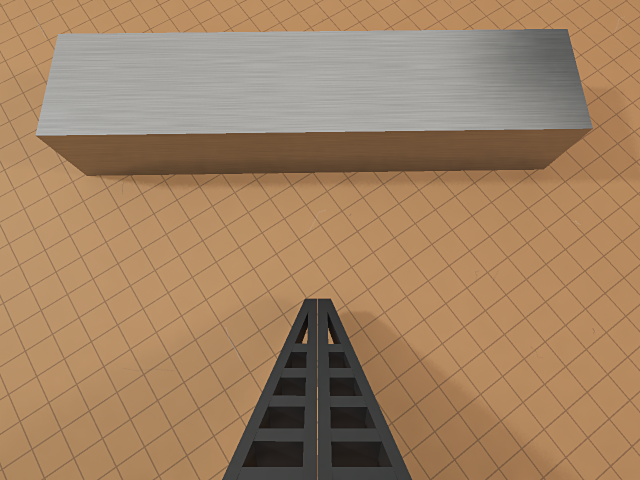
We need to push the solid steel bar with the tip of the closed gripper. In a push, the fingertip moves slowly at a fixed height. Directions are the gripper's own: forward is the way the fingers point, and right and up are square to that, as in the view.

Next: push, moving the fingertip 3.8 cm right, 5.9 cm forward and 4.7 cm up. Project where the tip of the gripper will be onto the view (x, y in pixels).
[413, 113]

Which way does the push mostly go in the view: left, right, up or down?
up

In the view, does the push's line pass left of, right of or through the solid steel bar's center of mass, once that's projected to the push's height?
Right of it

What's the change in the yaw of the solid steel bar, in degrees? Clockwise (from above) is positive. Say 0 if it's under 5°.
-13

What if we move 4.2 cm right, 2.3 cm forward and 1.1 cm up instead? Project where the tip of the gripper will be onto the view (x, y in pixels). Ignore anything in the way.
[431, 239]

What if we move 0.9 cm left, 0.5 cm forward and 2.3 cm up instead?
[291, 239]
